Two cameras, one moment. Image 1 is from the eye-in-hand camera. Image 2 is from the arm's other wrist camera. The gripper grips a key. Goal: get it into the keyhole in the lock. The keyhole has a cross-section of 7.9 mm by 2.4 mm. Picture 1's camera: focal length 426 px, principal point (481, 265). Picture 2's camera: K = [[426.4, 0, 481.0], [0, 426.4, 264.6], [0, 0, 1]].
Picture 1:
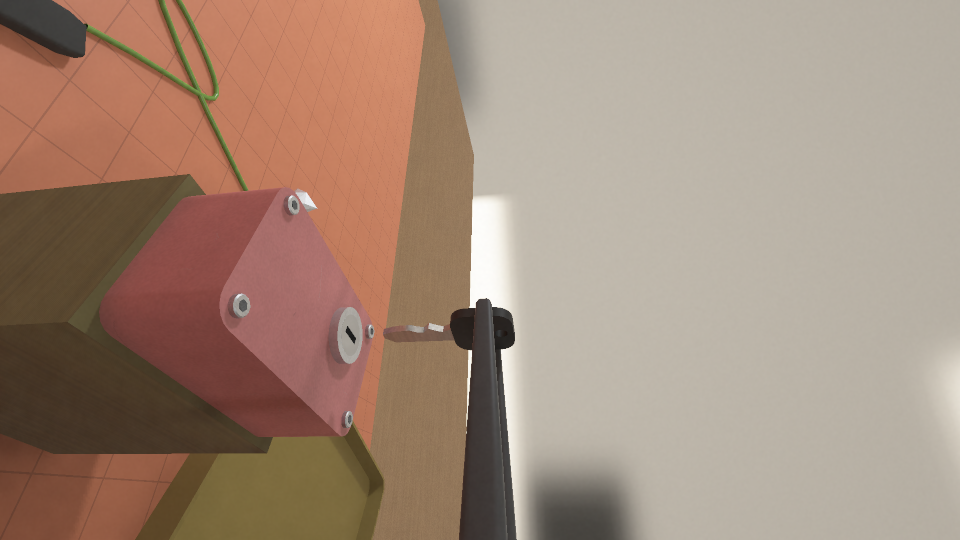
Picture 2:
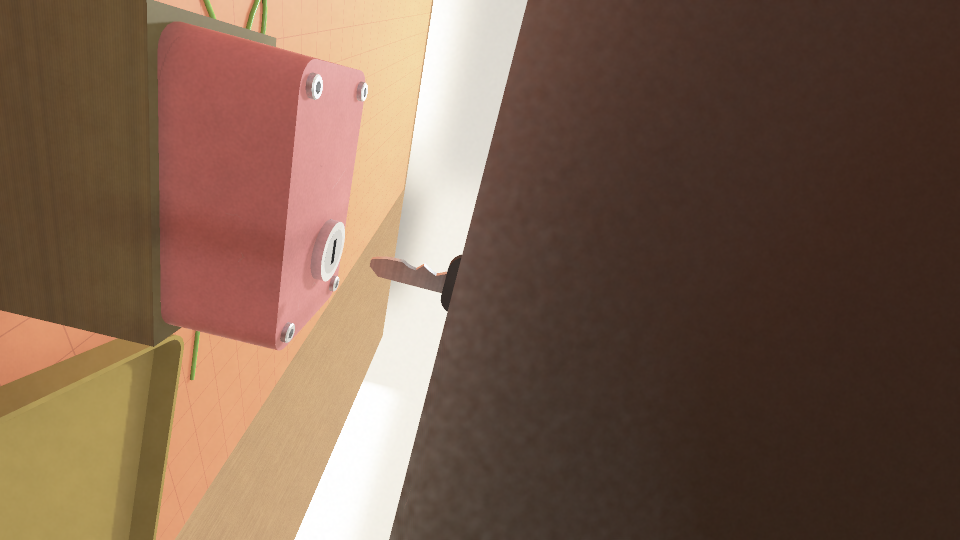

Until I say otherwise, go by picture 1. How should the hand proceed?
It's lined up and straight, so guide it straight in.
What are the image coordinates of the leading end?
(384, 333)
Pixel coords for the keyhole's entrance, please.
(350, 335)
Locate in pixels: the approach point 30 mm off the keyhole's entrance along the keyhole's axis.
(439, 331)
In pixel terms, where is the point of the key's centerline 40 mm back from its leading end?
(506, 328)
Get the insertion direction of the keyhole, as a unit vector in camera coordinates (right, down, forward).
[-0.99, 0.06, 0.14]
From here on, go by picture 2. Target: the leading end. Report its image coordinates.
(371, 261)
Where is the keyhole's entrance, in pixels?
(333, 251)
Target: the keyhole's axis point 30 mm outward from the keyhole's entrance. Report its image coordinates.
(430, 276)
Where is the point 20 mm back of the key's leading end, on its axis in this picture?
(435, 278)
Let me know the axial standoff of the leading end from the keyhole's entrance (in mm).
12 mm
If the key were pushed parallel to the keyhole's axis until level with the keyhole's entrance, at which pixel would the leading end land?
(333, 251)
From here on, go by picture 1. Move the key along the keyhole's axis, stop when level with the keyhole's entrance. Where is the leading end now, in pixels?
(350, 335)
